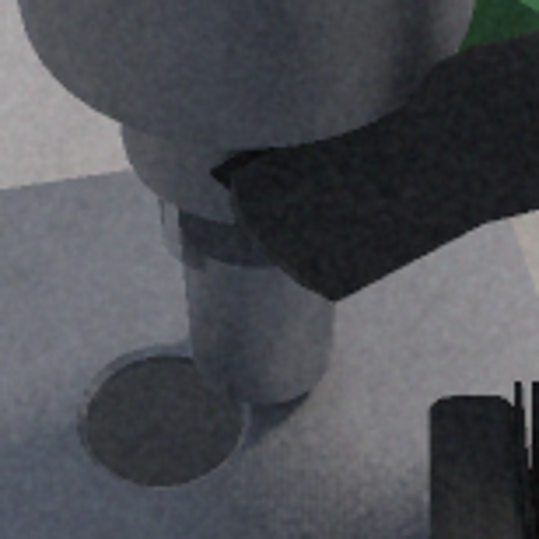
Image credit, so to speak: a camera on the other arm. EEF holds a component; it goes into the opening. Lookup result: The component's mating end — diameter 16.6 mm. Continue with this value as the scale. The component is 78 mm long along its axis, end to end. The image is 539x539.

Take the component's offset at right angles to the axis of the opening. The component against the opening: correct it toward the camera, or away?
toward the camera
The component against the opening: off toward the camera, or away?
away
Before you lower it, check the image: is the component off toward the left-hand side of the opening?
No
